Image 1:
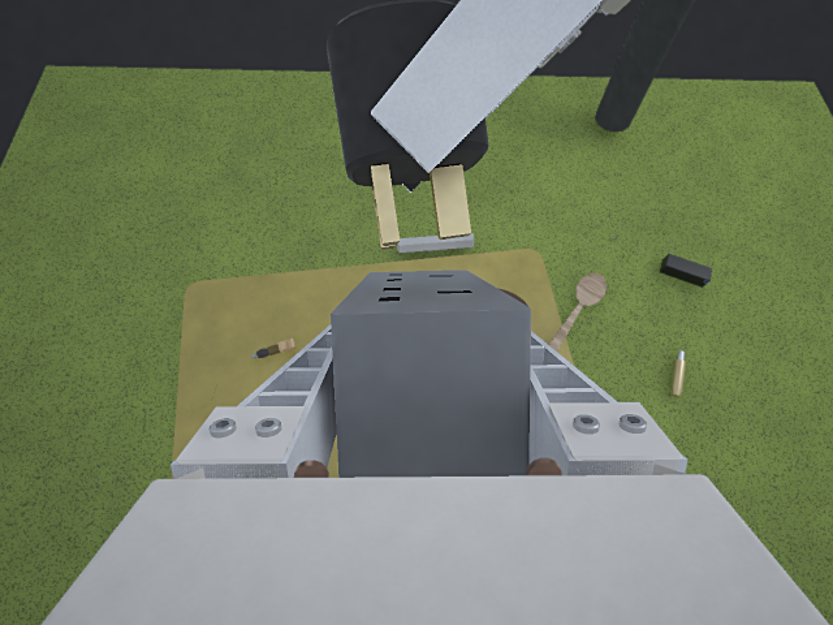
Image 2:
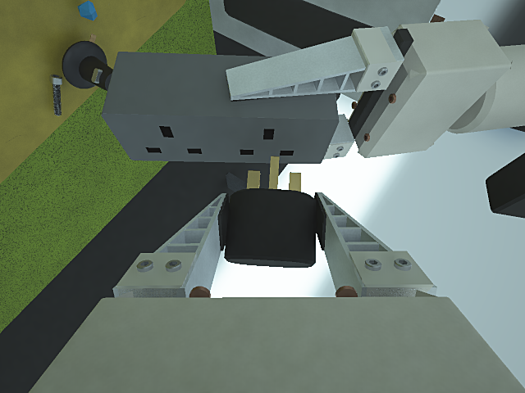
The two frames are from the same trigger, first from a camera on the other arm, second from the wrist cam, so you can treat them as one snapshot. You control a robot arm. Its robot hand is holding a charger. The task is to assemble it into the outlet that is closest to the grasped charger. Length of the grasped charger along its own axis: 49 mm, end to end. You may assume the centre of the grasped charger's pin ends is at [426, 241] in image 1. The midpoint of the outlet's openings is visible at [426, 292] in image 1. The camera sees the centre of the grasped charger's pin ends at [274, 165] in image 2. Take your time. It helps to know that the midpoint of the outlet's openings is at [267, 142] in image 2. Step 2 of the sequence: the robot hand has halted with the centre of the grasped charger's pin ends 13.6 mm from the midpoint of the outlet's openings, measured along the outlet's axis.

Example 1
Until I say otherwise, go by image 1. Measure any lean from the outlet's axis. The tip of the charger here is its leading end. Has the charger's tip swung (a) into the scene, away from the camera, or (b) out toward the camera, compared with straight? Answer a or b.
b
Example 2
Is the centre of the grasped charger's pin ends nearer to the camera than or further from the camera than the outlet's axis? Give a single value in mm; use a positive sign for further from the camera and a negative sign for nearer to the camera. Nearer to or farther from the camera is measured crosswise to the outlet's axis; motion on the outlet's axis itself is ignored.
-3
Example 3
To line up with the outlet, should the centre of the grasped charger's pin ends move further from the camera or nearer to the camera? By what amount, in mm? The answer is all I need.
Further, 3 mm
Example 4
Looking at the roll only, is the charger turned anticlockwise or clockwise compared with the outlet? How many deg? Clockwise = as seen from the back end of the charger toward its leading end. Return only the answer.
Anticlockwise, 4°
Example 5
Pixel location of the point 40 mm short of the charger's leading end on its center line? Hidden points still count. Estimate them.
[403, 80]
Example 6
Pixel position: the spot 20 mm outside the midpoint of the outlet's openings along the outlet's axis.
[424, 216]
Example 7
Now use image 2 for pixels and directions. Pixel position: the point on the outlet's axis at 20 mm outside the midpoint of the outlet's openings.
[268, 176]
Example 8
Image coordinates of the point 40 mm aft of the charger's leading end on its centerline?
[270, 244]
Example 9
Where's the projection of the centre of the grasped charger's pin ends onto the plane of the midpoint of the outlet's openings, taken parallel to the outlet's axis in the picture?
[274, 142]
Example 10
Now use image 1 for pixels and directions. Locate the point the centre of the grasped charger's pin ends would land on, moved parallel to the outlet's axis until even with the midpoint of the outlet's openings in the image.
[427, 294]
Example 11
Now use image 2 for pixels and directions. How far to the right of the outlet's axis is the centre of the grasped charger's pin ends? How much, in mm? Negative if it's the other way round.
3
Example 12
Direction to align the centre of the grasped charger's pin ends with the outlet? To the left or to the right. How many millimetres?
Left, 3 mm
